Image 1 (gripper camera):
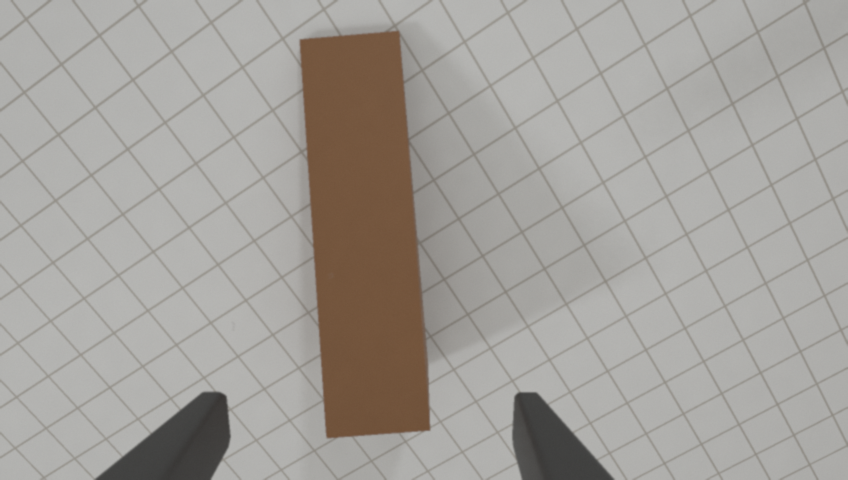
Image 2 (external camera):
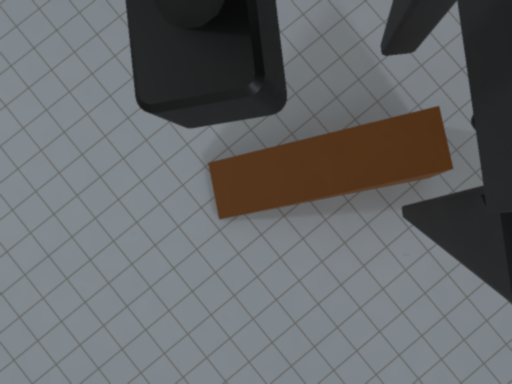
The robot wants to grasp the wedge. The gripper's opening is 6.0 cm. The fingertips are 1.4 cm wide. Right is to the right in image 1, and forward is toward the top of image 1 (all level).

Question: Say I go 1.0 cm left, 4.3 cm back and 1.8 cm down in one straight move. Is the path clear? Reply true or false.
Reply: true
